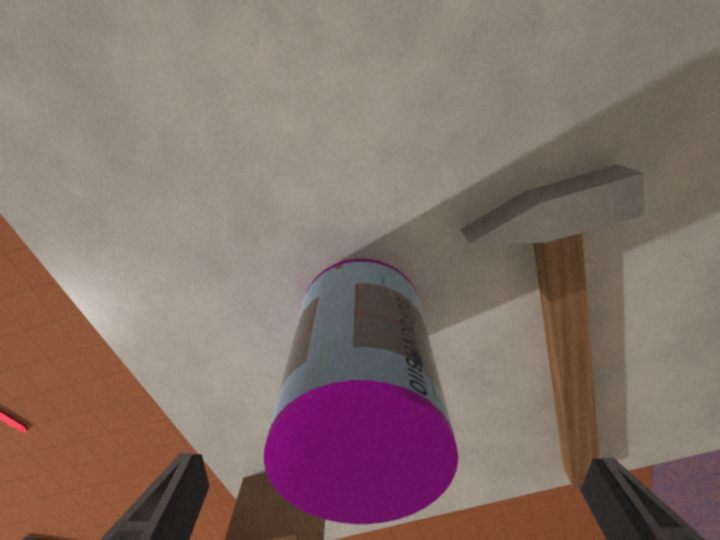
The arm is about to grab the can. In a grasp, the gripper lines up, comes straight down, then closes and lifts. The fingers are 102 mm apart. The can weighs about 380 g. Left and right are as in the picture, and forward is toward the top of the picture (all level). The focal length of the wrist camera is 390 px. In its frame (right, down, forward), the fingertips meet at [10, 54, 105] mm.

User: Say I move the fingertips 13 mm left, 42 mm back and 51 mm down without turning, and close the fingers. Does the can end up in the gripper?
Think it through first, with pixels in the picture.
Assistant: Open fingertips: [235, 430] and [470, 432]
Their height above the table: 90 mm
Way in: clear.
The fingers overlap it by 20 mm from their tips.
Width at the pads: 73 mm
Once gripped, the pads press on it head-on.
Weight: about 380 g
Center of mass: [361, 368], 5 mm horizontally from the middle of where it's gripped
The pads can hold that.
Answer: Yes

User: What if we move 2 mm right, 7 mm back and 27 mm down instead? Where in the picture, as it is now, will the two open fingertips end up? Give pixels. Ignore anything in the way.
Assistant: [244, 414] and [545, 418]

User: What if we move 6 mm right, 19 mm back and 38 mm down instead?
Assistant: [268, 413] and [536, 416]

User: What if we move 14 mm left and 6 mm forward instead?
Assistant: [151, 455] and [538, 459]

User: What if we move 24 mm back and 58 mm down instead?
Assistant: [264, 387] and [501, 390]
